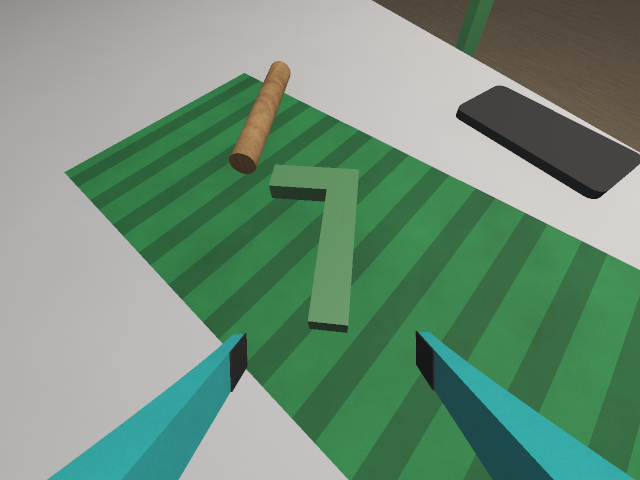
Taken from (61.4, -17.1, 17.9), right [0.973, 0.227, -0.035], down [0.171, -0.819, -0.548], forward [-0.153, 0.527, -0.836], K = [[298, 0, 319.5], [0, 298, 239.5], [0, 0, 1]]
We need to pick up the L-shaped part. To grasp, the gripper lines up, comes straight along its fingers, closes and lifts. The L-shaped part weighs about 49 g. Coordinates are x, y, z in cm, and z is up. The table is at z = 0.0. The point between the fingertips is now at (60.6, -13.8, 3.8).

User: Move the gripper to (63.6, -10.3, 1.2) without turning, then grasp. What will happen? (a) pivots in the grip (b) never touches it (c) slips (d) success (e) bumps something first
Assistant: e

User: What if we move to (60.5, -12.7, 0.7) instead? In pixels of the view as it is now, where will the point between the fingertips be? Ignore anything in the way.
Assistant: (332, 342)

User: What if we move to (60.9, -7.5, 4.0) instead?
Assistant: (359, 235)

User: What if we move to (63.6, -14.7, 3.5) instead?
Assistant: (392, 386)

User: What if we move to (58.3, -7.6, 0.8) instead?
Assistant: (315, 257)

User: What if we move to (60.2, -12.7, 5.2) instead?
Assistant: (326, 313)
